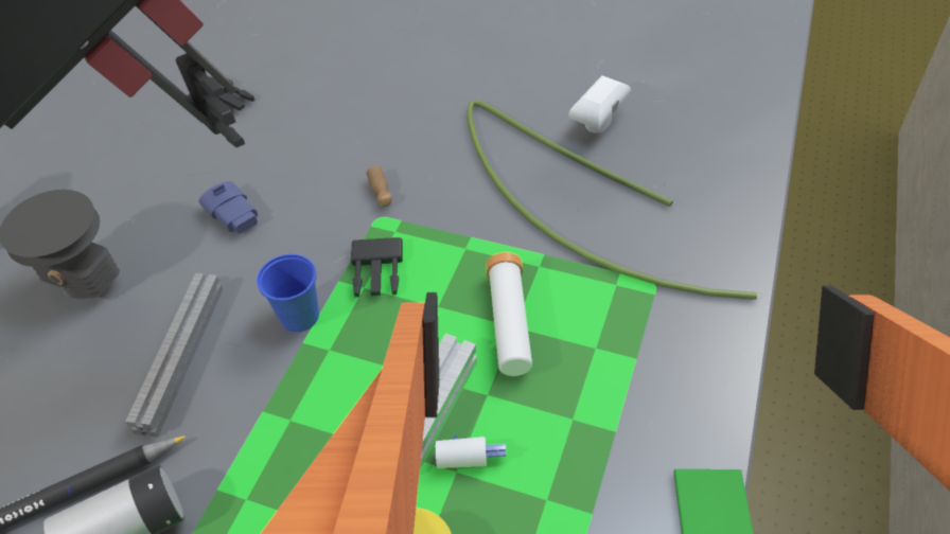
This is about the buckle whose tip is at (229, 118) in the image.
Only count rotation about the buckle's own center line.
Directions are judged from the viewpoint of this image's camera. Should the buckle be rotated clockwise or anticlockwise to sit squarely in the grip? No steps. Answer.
anticlockwise
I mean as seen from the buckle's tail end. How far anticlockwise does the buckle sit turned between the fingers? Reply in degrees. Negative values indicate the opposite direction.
24.5
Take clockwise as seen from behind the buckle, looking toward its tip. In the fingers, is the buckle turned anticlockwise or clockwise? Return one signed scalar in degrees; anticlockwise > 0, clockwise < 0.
24.5
